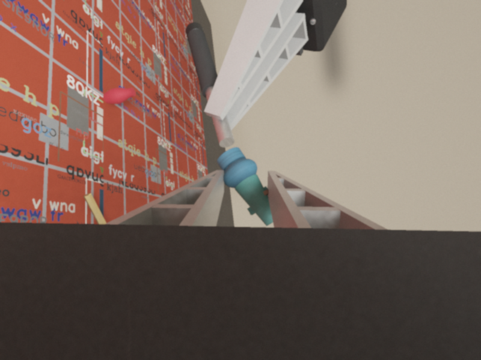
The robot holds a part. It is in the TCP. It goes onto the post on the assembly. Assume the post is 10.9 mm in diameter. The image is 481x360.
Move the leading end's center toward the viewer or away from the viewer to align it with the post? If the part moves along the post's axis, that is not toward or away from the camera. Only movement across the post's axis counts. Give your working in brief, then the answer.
Leading end at (228, 155), post at (227, 142)
Gap along the axis ≈ 13.4 mm
Pushed straight on, it lands at (223, 139)
Its miss has a component of 4.2 px toward the viewer
Scale that way ≈ 0.85 px/mm
Offset = 4.2 / 0.85 = 4.9 mm
Answer: away
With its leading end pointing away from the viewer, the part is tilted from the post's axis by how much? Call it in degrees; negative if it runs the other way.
-12
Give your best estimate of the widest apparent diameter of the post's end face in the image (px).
16
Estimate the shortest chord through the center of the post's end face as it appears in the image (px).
9
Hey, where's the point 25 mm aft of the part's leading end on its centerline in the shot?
(248, 186)
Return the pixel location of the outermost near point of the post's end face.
(225, 138)
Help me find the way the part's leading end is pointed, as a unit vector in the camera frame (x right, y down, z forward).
[-0.53, -0.81, 0.24]
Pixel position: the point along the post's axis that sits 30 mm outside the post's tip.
(237, 179)
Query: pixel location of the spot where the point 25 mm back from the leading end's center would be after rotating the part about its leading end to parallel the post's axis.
(237, 188)
